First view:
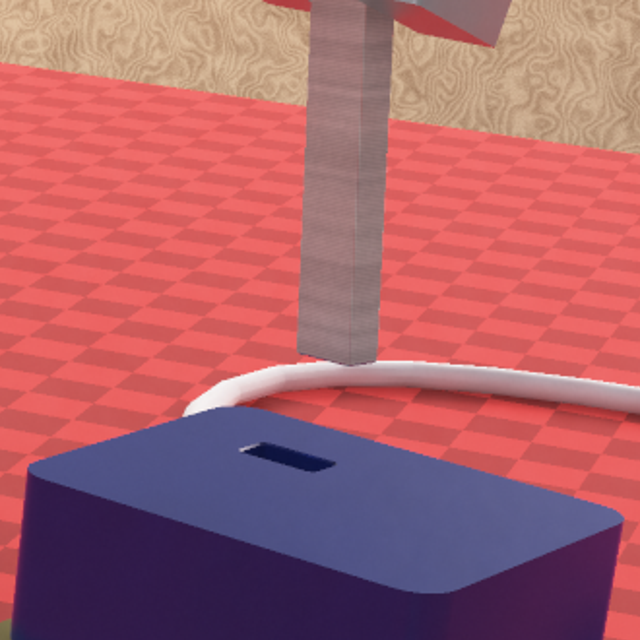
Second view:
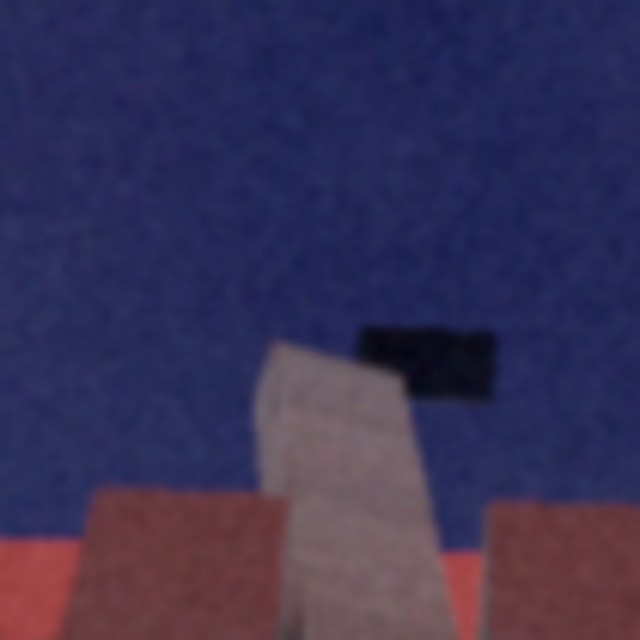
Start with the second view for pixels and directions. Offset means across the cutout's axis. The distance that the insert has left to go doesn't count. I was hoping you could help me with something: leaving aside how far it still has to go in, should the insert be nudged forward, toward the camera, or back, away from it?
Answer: back

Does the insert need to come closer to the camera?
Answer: No.

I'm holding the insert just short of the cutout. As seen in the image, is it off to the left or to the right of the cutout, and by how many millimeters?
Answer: To the left, 6.2 mm

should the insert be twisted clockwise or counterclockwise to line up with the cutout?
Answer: counterclockwise

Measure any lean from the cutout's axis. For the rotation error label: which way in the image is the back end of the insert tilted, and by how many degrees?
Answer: Right, 6°

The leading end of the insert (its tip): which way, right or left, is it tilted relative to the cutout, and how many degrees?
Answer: Left, 6°

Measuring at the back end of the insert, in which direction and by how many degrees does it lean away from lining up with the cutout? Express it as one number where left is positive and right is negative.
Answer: -6°
